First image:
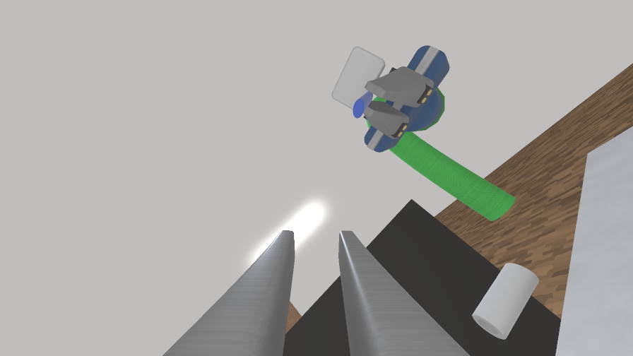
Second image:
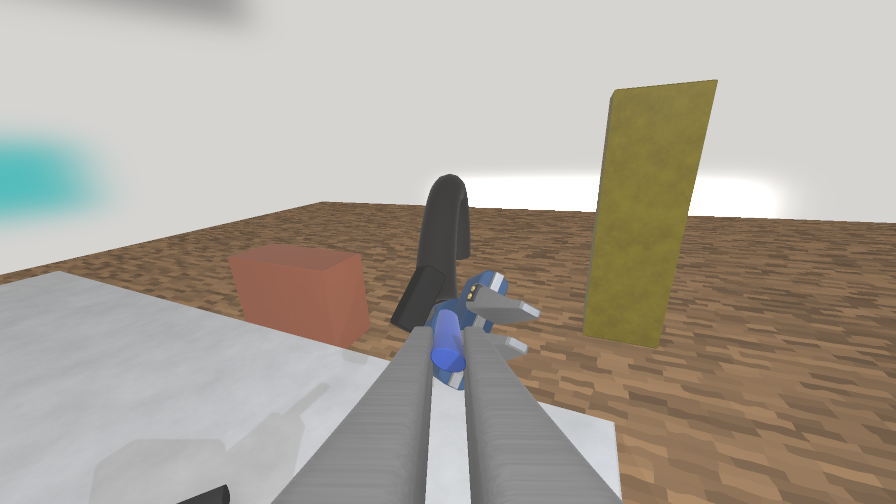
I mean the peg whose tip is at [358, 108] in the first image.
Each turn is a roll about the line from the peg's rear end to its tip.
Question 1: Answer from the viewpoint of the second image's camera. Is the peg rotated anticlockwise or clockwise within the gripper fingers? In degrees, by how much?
Clockwise, 20.4°
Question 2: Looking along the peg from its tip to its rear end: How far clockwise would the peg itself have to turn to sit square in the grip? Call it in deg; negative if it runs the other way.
20.4
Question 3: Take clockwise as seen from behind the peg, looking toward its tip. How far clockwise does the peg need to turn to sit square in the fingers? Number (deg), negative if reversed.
-20.4
